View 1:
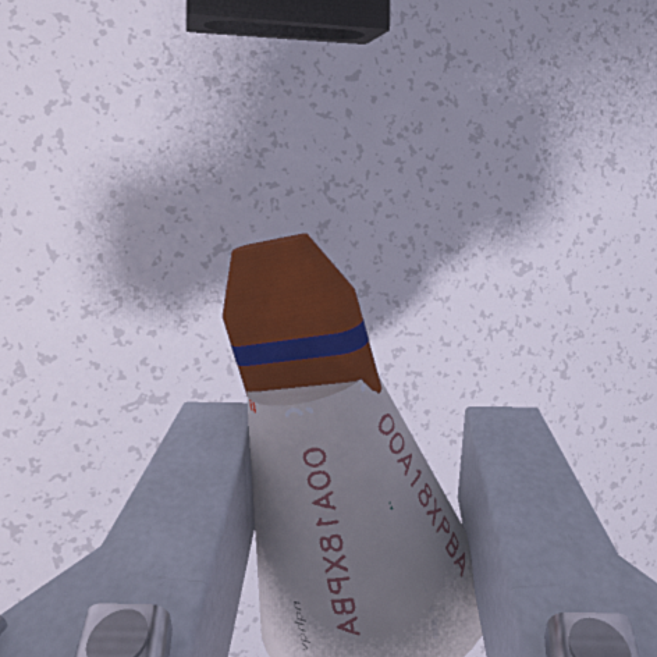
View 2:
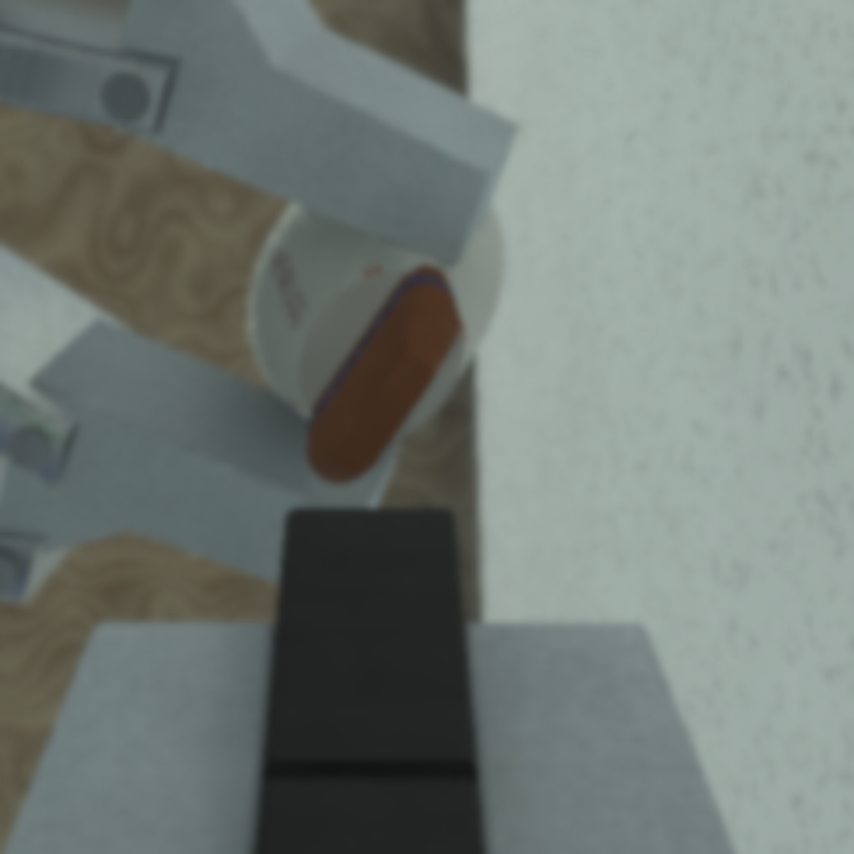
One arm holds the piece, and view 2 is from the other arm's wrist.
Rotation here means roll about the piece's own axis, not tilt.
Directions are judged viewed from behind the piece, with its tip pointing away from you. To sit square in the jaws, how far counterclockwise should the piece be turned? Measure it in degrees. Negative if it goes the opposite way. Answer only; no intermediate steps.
-16

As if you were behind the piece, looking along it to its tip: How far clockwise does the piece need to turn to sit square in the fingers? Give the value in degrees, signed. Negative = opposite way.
16
